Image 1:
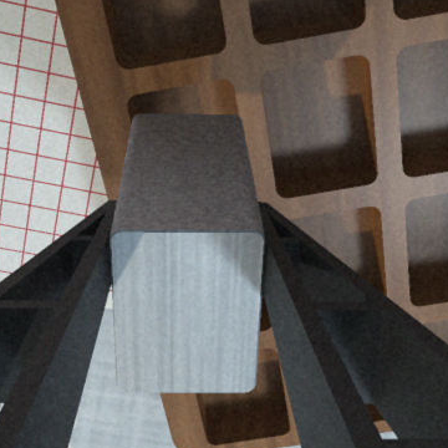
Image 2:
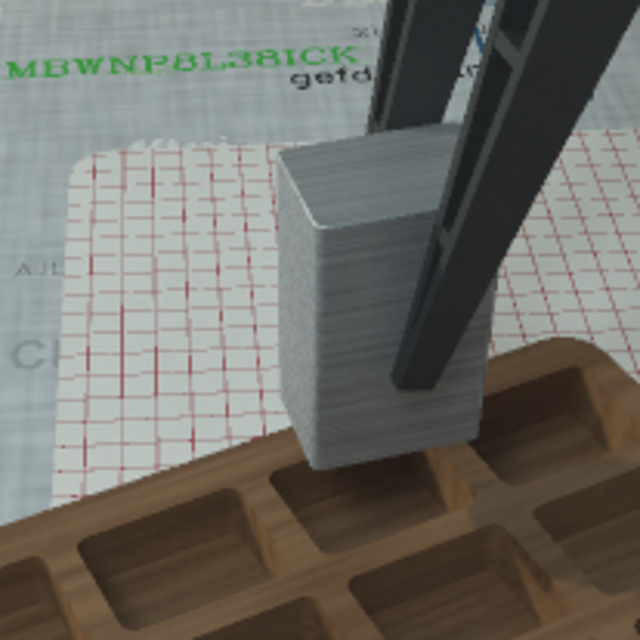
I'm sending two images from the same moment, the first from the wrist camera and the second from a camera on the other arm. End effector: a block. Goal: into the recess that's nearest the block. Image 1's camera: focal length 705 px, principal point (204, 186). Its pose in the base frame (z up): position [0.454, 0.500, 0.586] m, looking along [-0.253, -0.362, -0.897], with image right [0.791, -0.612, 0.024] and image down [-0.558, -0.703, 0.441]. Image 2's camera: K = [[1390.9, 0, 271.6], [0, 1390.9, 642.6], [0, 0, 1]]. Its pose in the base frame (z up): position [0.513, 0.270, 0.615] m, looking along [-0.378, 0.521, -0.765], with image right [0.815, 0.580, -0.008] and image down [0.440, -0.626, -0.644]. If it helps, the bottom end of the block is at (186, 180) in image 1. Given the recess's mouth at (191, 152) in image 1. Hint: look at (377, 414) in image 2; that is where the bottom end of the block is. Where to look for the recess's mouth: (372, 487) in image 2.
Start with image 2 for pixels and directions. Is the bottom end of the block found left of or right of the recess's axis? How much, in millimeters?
0.0 mm

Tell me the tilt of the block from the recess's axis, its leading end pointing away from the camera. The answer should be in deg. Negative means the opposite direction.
0.0

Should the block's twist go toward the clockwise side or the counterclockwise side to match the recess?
counterclockwise

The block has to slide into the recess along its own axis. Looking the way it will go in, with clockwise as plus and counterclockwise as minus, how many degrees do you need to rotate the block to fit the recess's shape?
-11.1°

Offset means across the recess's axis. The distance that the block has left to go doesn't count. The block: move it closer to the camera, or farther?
Closer

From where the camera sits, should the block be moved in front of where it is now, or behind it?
in front

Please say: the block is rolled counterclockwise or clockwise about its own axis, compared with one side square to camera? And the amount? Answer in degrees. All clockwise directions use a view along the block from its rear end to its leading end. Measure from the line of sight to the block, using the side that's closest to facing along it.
counterclockwise, 20.7°

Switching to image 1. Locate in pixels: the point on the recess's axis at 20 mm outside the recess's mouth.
(192, 187)

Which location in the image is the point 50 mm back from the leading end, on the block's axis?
(186, 314)

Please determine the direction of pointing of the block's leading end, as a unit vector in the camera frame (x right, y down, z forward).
[-0.02, -0.44, 0.90]

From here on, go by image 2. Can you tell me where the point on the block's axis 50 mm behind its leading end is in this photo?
(391, 175)

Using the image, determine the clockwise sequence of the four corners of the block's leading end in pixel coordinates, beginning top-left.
(277, 391), (436, 360), (481, 439), (313, 473)

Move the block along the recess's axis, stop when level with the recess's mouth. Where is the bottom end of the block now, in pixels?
(372, 482)

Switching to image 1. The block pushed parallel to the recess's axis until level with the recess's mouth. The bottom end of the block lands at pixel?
(186, 150)

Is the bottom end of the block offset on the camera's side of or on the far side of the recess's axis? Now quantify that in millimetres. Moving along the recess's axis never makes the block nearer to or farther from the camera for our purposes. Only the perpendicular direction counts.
camera's side, 0.6 mm
